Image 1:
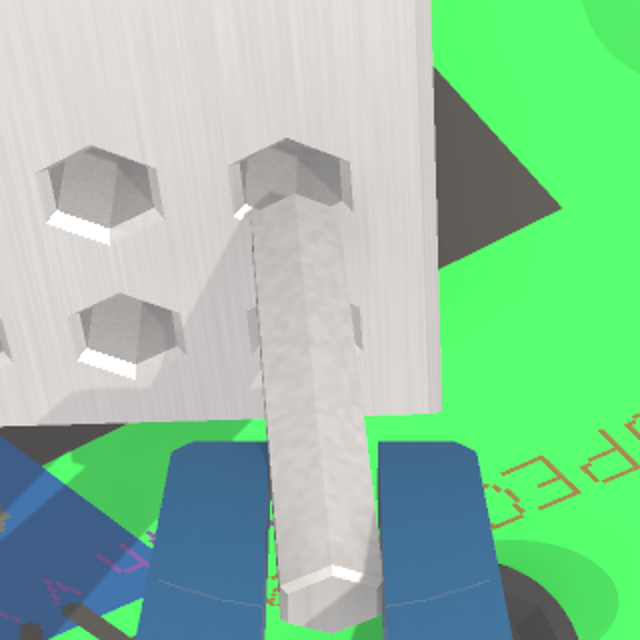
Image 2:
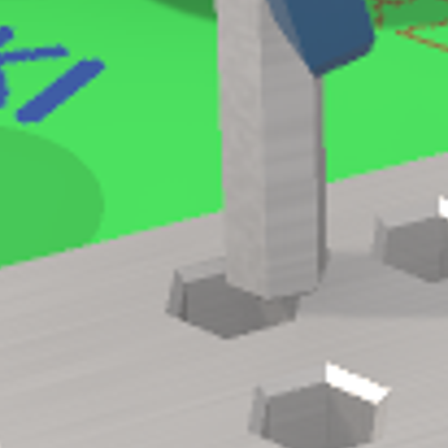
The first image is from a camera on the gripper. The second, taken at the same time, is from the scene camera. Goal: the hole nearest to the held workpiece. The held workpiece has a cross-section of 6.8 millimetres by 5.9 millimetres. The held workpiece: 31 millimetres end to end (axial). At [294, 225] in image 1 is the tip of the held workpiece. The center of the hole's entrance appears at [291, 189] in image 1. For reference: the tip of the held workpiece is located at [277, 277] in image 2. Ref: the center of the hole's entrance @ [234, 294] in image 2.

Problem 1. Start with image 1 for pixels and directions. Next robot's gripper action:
Swing the held workpiece's rear end 5.4° left, pivoting on its leading end. Twist it 3.5° counterclockwise, as seen from its rear end. Shift the held workpiece 3 mm toward the camera. Then slide it straight in.
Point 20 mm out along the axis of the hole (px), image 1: [283, 419]
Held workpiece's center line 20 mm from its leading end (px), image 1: [317, 457]
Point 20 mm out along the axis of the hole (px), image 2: [230, 28]
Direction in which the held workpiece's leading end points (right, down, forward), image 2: [0.00, 0.88, 0.47]
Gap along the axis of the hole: 0 mm
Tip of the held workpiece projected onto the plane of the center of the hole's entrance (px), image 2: [277, 282]
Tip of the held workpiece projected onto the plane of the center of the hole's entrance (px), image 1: [294, 220]
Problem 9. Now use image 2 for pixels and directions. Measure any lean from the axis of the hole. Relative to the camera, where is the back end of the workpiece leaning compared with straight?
Away from the camera
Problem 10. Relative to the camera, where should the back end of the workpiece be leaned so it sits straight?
Toward the camera
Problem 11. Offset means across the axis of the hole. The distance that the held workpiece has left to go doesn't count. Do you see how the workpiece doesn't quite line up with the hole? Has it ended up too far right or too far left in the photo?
It's ended up too far right.
